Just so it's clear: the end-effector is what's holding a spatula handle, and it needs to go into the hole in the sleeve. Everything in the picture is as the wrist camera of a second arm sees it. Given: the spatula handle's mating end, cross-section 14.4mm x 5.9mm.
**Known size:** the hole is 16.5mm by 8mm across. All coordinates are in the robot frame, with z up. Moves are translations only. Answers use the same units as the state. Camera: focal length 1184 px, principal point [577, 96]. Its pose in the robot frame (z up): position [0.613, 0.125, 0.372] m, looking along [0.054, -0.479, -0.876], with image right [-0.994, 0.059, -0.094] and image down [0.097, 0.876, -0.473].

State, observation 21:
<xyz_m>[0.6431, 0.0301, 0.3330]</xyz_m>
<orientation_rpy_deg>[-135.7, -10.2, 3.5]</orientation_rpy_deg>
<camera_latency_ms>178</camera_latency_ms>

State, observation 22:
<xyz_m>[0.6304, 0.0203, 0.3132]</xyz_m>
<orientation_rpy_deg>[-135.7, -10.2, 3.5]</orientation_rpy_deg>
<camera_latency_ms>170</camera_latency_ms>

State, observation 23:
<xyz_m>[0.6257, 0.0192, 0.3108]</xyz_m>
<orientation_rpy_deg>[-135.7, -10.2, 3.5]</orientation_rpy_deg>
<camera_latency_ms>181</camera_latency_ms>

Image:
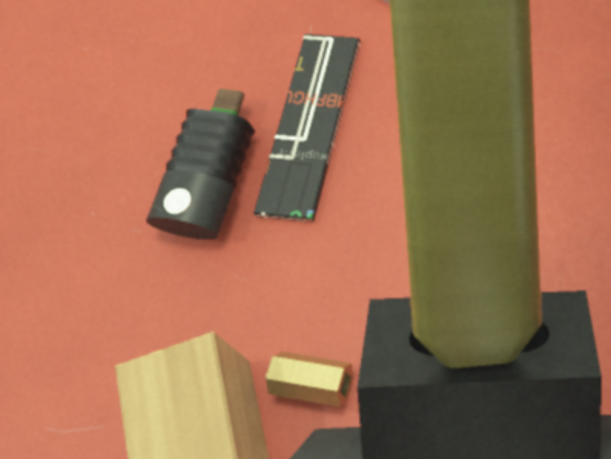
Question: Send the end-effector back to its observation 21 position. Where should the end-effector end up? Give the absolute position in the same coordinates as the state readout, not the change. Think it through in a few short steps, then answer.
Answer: Now at [0.6257, 0.0192, 0.3108]
Move by [0.0174, 0.0109, 0.0222]
x: 0.6257 + 0.0174 = 0.6431
y: 0.0192 + 0.0109 = 0.0301
z: 0.3108 + 0.0222 = 0.3330
Answer: [0.6431, 0.0301, 0.3330]

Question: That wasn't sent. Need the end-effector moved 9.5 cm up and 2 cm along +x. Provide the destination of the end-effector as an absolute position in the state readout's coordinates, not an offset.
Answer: [0.6457, 0.0192, 0.4058]
